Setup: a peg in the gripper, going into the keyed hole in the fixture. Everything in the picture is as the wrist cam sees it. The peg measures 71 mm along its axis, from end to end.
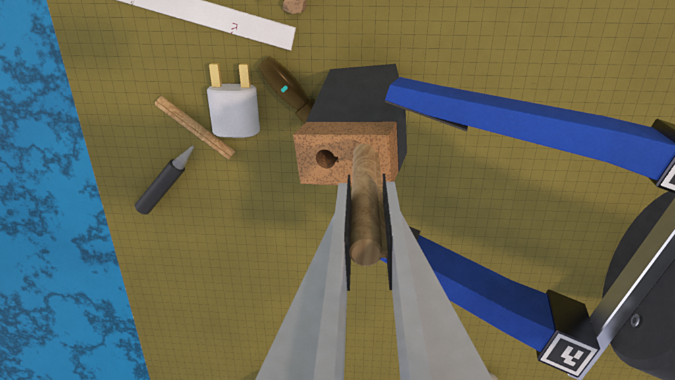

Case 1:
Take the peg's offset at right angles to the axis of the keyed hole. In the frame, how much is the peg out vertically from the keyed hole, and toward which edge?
8.4 mm, toward the top edge
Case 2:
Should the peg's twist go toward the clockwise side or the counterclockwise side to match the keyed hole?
counterclockwise
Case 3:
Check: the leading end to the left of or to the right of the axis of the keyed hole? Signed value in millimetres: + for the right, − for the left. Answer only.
+19.6
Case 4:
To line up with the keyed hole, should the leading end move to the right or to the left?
left
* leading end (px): [364, 152]
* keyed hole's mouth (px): [325, 159]
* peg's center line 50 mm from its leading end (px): [365, 214]
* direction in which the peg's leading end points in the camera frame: [0.04, -0.45, 0.89]
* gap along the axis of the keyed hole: 7.6 mm
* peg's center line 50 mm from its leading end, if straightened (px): [326, 212]
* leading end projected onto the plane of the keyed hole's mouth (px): [368, 146]
